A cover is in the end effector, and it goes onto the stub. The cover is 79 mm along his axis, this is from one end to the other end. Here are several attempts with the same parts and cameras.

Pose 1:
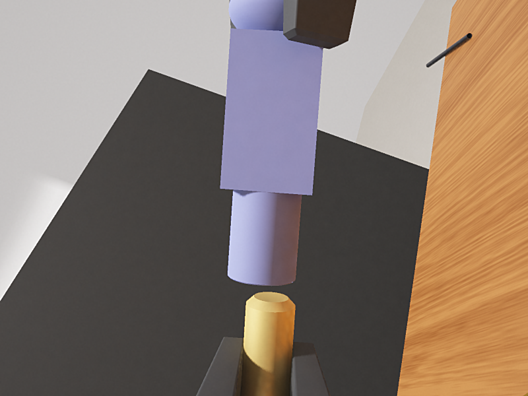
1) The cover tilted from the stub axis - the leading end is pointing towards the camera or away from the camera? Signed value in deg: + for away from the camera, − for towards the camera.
-0.2
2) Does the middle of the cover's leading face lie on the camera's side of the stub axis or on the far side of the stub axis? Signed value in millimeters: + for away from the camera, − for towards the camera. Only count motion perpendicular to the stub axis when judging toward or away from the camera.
0.7
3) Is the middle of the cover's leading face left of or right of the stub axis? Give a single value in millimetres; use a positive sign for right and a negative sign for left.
-3.0
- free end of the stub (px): (271, 296)
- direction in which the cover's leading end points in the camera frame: [-0.07, 1.00, 0.05]

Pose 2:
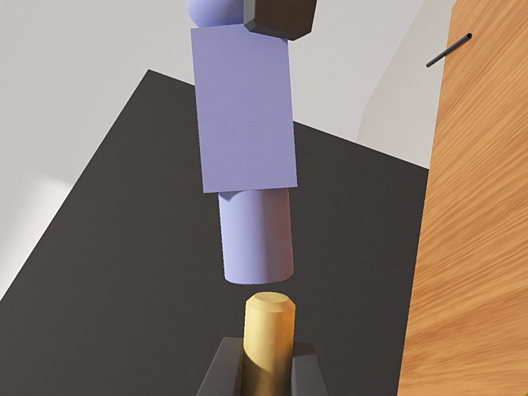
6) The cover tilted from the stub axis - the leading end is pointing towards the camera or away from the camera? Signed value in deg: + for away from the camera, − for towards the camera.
1.4
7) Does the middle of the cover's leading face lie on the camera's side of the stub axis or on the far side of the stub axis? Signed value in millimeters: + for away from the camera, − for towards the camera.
-0.8
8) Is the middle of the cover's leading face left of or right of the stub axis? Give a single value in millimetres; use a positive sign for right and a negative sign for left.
-3.5
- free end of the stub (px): (271, 296)
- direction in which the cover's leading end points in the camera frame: [0.07, 0.99, 0.07]

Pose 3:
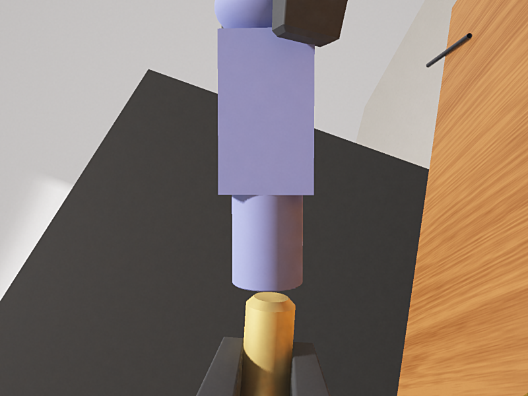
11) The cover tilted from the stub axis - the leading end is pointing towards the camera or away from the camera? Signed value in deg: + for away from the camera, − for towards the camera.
0.2
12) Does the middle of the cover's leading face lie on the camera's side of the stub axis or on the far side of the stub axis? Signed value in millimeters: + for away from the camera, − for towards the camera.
-2.7
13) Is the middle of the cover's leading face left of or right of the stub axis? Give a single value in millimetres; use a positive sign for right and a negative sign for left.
-1.3
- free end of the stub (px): (271, 296)
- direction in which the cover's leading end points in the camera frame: [0.00, 1.00, 0.05]

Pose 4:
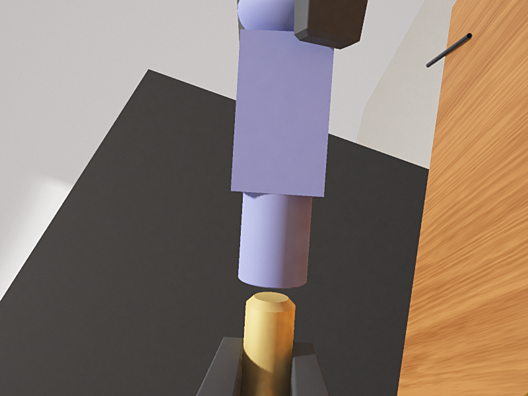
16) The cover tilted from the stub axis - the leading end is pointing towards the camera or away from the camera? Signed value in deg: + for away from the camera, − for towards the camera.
0.0
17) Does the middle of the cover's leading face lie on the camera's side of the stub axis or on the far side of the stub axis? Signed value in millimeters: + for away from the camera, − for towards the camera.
0.0
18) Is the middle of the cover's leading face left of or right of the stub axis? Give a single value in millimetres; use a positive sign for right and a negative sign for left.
0.0
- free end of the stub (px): (271, 296)
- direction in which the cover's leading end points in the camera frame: [-0.06, 1.00, 0.05]

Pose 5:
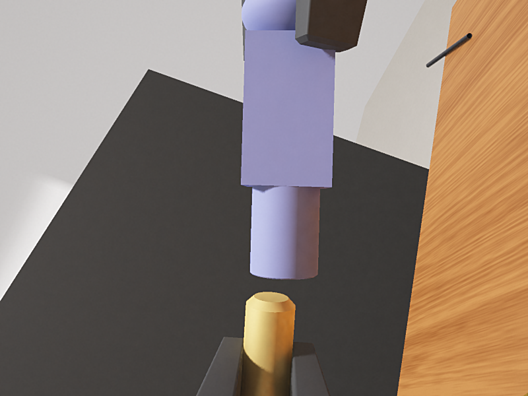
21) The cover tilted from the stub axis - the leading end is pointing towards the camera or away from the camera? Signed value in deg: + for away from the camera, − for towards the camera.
-3.4
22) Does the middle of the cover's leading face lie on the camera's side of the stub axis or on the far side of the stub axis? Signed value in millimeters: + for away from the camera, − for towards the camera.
1.5
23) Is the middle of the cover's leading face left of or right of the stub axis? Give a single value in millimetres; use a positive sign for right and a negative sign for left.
3.0
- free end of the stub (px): (271, 296)
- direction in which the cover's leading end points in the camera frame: [-0.03, 1.00, -0.01]
